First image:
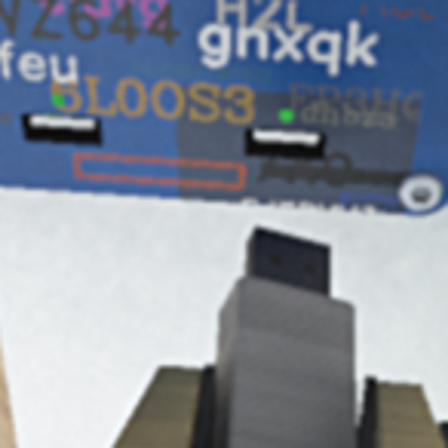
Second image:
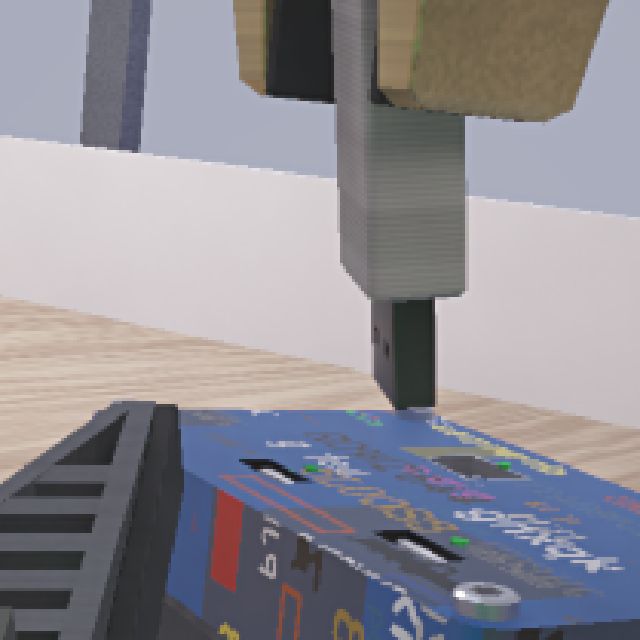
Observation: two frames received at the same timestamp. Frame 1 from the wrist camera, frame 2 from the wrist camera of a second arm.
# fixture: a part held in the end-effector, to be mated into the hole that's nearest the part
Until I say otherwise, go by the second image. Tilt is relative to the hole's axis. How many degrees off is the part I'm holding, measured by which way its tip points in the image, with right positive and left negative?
7.3°
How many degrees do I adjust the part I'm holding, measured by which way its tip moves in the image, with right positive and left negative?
-7.3°
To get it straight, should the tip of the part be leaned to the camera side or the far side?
Lean it 8.4° to the camera side.
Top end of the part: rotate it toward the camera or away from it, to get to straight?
Away
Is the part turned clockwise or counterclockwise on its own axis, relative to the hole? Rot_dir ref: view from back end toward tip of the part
clockwise
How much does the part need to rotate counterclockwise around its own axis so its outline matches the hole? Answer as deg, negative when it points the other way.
19.1
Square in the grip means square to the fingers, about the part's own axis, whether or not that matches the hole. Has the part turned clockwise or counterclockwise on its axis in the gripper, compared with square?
clockwise
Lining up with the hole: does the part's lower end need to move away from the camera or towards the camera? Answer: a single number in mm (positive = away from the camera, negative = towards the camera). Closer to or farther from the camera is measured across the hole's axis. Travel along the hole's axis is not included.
4
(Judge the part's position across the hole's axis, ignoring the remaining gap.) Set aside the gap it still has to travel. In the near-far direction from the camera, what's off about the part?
It's too near the camera.
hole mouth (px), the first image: (285, 144)
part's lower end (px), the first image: (288, 243)
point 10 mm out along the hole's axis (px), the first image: (280, 183)
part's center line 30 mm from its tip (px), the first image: (284, 413)
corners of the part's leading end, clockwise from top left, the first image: (255, 223), (331, 244), (320, 262), (245, 242)
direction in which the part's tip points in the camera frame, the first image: [0.04, -0.86, 0.50]
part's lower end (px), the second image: (403, 392)
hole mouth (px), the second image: (418, 545)
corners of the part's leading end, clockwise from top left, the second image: (371, 378), (412, 375), (437, 407), (394, 411)
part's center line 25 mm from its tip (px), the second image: (398, 154)
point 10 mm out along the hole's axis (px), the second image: (428, 456)
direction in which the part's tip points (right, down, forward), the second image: [0.03, 0.96, 0.29]
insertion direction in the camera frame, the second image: [-0.11, 0.98, 0.15]
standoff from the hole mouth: 17 mm
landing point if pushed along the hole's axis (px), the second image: (385, 552)
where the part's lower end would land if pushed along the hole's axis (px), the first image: (295, 174)
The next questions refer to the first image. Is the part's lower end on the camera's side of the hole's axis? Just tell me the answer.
no
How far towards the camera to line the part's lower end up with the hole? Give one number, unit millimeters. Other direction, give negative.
5
